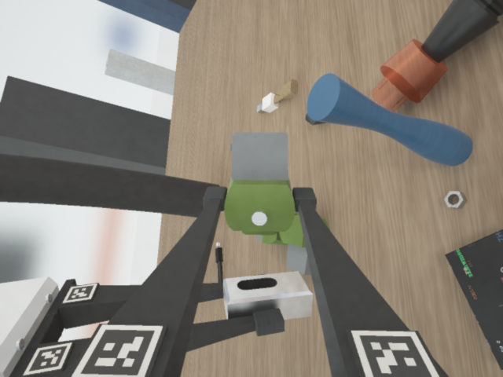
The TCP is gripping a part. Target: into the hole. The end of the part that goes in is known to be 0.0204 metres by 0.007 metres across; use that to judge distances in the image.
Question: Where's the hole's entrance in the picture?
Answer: (257, 283)
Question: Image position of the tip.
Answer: (259, 231)
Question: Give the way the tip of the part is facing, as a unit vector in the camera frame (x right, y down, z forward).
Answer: [0.00, 0.93, 0.37]
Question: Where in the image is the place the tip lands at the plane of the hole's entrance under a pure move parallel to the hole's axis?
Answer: (259, 278)
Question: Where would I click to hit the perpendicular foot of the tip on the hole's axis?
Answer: (257, 235)
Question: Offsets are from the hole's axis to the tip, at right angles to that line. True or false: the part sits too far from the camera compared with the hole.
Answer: True
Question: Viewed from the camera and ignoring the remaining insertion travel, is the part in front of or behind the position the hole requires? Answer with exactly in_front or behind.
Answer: behind
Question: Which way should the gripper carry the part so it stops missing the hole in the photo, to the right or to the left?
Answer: It should carry it to the left.
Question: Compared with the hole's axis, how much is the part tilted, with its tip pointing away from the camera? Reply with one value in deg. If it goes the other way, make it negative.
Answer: 3
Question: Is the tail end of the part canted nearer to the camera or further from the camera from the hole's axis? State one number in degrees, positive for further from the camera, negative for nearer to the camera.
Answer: -3
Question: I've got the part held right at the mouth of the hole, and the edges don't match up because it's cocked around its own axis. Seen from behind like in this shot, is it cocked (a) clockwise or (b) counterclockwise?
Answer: a
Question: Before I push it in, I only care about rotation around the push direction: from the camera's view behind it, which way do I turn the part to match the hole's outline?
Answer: Counterclockwise
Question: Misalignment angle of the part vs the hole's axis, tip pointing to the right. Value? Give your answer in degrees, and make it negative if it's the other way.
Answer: 0
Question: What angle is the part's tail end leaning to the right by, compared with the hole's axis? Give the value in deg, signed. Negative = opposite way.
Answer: 0
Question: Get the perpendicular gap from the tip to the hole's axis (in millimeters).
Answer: 5 mm
